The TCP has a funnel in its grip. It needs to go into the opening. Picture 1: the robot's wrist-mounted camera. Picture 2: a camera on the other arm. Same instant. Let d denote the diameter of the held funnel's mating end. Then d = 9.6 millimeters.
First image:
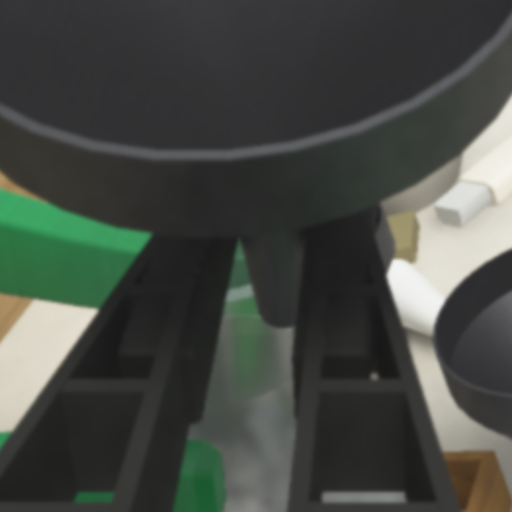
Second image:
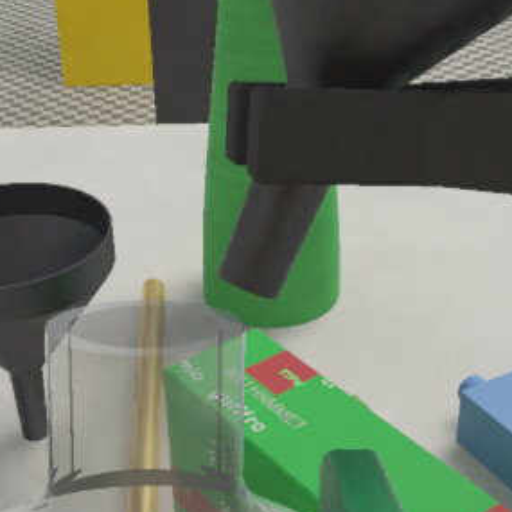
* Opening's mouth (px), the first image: [222, 255]
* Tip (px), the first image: [285, 302]
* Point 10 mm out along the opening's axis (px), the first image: [217, 196]
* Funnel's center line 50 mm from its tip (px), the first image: [250, 46]
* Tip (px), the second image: [247, 286]
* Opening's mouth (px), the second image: [145, 325]
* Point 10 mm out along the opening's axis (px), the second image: [144, 235]
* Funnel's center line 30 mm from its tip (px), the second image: [346, 47]
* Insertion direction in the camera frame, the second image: [0.00, 0.98, 0.21]
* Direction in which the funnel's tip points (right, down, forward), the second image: [-0.37, 0.92, 0.16]
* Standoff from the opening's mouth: 1.6 mm
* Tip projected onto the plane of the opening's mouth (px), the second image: [247, 298]
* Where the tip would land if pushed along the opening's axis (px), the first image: [286, 312]
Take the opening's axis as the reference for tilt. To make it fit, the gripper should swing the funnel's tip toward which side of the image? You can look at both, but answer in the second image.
Right
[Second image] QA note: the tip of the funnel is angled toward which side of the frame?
Left
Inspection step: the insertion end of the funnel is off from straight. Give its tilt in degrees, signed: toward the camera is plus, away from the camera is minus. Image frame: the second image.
3°
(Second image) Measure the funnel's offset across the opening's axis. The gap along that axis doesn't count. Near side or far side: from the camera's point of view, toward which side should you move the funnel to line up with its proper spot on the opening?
Near side
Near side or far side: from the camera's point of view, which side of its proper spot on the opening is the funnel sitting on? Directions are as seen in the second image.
Far side
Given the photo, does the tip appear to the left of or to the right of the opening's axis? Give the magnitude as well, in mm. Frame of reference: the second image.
Right, 11.6 mm
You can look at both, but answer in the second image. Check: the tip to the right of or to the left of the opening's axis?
Right
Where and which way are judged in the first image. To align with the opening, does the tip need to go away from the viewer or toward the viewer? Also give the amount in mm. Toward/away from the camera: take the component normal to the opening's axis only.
Away, 14.3 mm
